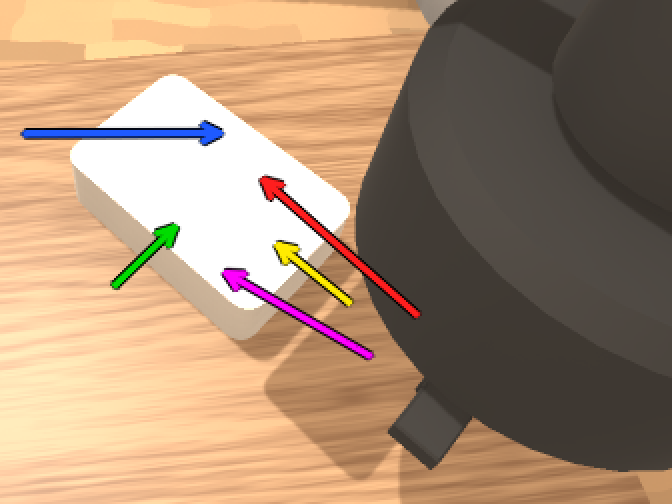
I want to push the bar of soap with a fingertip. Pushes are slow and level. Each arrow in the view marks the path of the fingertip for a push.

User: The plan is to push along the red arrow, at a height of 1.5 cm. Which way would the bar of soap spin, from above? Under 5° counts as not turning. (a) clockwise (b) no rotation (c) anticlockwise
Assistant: c
